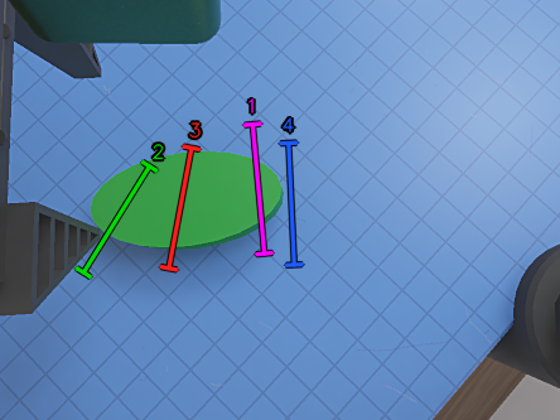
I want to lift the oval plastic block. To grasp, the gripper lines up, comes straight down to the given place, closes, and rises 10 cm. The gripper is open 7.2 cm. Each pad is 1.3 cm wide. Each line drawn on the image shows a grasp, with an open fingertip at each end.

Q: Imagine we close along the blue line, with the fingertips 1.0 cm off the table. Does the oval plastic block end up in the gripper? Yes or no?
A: No
